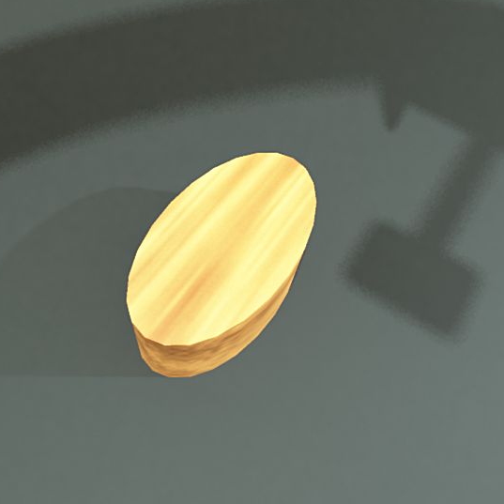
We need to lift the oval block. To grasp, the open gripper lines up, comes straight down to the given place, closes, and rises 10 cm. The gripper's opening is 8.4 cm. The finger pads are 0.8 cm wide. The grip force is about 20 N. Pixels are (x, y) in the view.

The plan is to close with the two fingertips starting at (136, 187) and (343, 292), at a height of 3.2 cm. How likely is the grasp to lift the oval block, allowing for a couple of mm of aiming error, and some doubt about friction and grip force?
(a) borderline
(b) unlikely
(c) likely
a
